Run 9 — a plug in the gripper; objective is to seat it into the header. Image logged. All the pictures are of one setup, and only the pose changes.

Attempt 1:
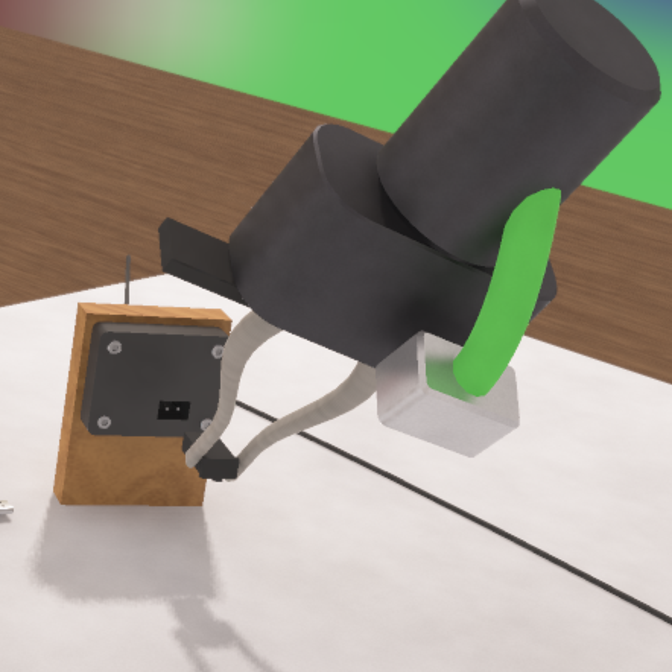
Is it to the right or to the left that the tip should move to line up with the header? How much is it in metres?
0.0001 m left
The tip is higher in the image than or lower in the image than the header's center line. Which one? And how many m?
0.0000 m
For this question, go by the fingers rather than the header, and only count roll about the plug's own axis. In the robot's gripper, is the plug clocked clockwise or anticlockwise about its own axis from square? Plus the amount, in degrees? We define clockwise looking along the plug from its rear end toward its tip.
19° anticlockwise
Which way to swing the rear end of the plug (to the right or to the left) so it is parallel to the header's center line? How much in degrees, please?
0°

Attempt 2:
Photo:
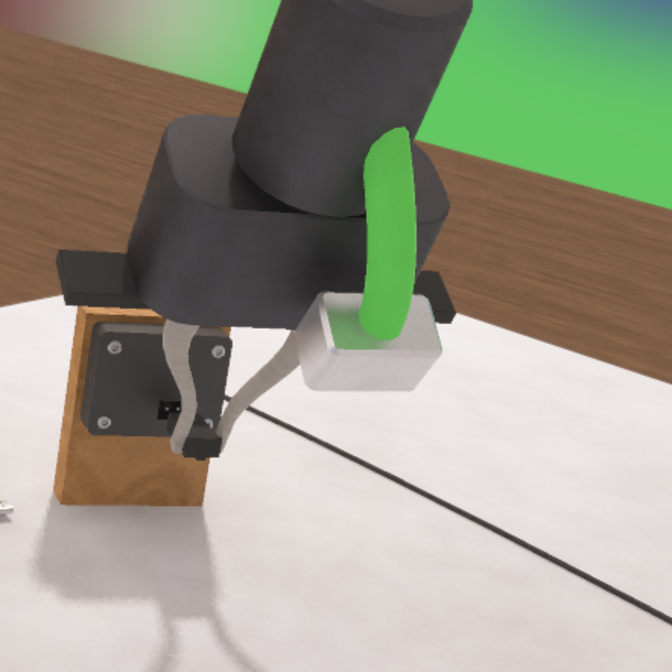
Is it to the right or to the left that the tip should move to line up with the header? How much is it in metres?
0.0000 m
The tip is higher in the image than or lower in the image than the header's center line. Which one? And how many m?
0.0000 m
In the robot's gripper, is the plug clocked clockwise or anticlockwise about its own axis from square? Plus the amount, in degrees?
0°
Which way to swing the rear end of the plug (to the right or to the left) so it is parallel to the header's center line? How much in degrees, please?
0°

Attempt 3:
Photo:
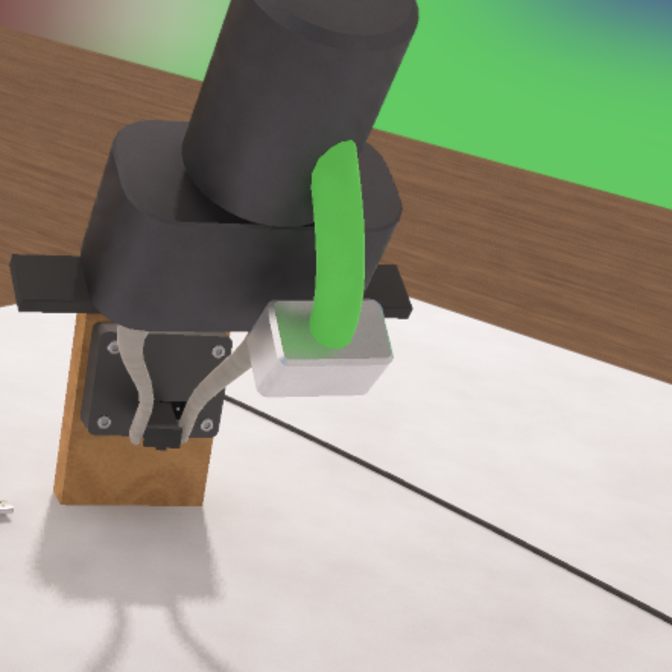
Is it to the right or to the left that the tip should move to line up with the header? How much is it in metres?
0.0084 m right
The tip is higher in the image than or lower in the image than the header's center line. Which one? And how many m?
0.0018 m higher
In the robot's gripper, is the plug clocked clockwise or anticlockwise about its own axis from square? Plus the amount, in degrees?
0°
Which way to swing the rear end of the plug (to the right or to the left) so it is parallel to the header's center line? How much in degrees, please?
9° right

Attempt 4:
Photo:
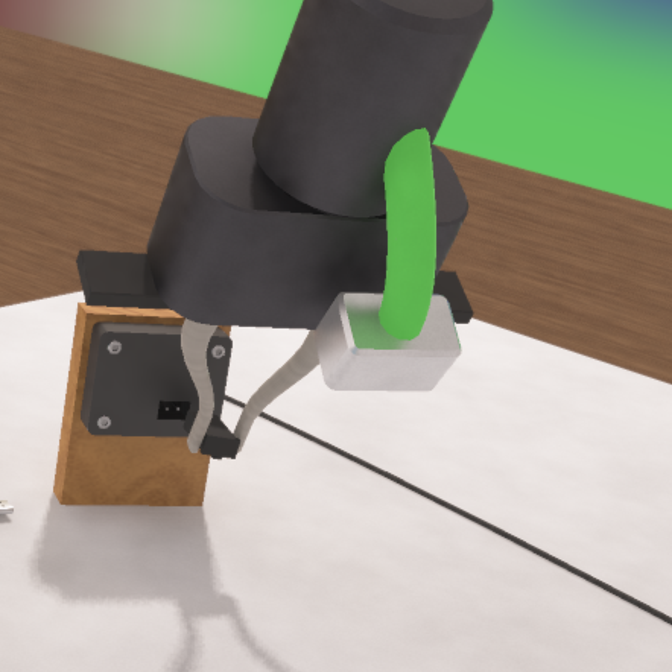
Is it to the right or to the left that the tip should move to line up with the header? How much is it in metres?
0.0069 m left
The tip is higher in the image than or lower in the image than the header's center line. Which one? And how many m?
0.0011 m lower
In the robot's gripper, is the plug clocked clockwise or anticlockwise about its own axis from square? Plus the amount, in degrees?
8° clockwise
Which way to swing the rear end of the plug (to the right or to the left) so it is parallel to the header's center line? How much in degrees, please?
0°

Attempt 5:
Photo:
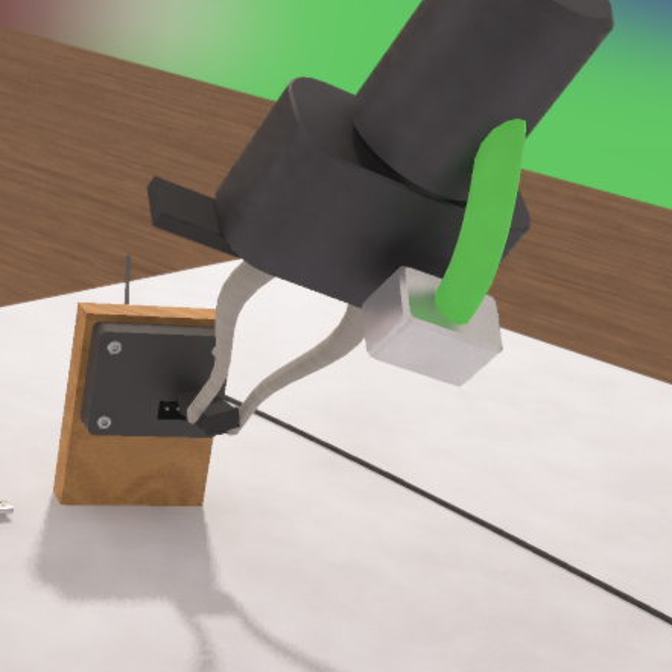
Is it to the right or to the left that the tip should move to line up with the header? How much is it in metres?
0.0060 m left
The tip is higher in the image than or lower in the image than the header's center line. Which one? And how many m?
0.0047 m higher
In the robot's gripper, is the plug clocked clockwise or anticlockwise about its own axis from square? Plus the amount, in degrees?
30° anticlockwise
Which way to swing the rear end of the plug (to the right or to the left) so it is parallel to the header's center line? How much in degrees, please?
8° left

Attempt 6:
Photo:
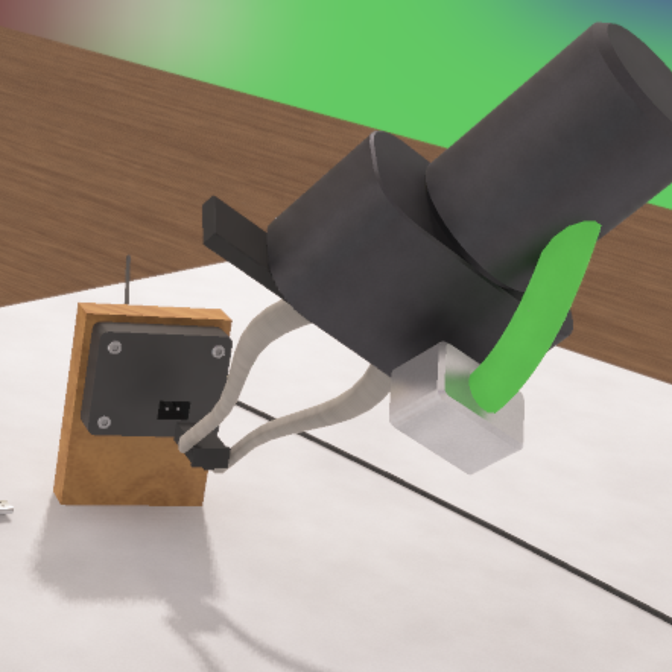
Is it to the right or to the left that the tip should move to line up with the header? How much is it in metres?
0.0000 m
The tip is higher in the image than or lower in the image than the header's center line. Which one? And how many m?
0.0000 m
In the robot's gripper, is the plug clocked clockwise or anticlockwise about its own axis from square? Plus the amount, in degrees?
29° anticlockwise
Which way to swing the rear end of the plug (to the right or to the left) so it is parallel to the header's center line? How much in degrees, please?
0°
